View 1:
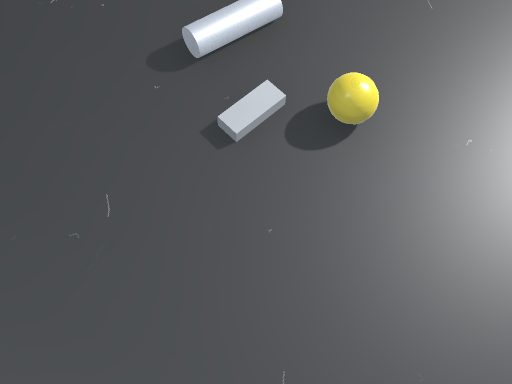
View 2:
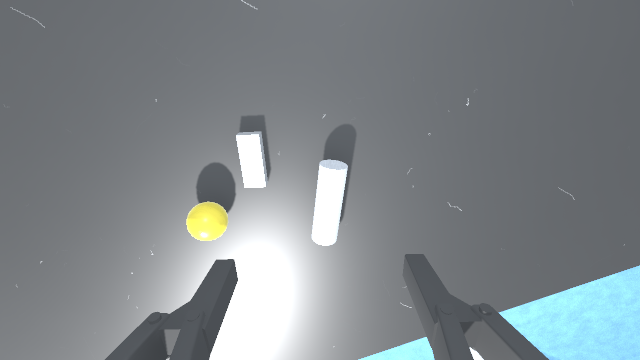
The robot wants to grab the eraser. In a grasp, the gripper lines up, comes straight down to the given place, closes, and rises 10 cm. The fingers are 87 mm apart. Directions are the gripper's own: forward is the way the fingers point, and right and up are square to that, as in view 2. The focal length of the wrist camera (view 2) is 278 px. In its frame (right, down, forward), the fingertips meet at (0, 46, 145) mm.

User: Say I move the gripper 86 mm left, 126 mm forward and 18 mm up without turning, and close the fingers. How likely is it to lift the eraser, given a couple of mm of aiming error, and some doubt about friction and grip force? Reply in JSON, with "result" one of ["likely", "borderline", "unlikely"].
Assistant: {"result": "likely"}

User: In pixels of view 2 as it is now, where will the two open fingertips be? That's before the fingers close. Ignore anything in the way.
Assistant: (176, 162) and (271, 159)

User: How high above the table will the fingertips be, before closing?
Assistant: 7 mm

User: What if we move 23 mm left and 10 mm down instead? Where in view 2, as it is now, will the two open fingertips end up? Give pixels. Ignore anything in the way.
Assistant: (196, 285) and (358, 281)

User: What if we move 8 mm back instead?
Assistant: (232, 281) and (408, 276)
